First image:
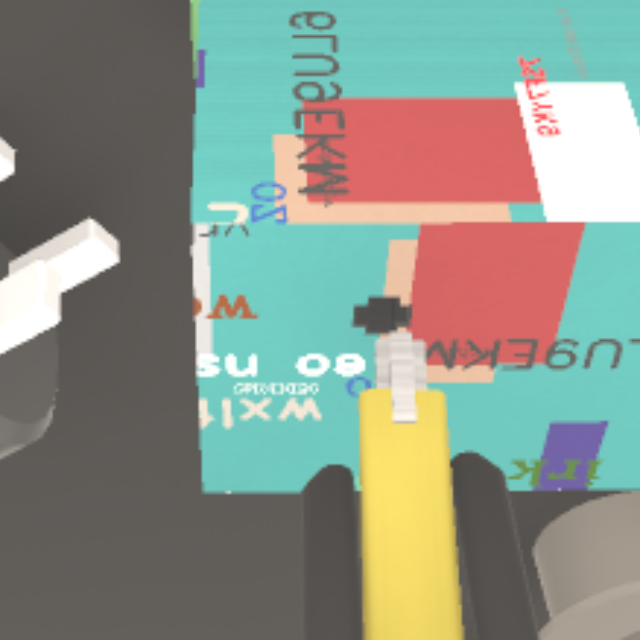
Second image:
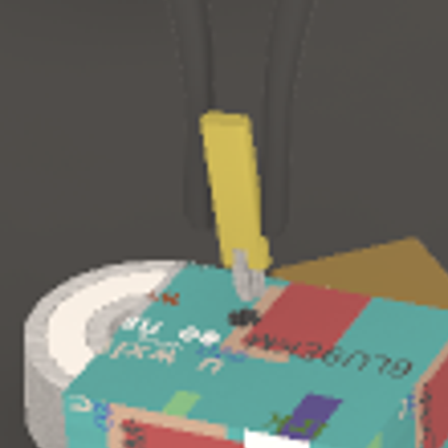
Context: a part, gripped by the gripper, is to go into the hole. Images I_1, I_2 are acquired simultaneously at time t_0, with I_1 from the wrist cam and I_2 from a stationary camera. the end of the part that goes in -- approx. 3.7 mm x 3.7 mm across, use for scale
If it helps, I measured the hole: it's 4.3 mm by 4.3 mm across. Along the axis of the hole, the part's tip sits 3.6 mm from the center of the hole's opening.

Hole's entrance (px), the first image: [382, 316]
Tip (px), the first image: [399, 345]
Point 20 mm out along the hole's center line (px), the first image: [405, 539]
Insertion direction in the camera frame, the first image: [-0.01, -0.69, 0.72]
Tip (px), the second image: [251, 293]
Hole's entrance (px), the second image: [244, 317]
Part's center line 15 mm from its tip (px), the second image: [237, 199]
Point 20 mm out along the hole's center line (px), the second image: [234, 189]
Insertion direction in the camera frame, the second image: [0.08, 0.87, 0.49]
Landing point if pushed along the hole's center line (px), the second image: [253, 316]
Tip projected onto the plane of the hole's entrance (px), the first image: [395, 310]
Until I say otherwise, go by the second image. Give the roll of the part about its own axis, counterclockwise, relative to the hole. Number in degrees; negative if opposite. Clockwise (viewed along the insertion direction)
1.8
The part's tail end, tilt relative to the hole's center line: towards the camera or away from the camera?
Towards
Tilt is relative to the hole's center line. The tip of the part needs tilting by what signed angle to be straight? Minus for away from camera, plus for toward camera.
+1.6°
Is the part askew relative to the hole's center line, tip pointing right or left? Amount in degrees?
3.7 degrees right
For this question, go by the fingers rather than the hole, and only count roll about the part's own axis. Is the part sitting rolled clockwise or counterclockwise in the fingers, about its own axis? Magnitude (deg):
6.3 degrees clockwise
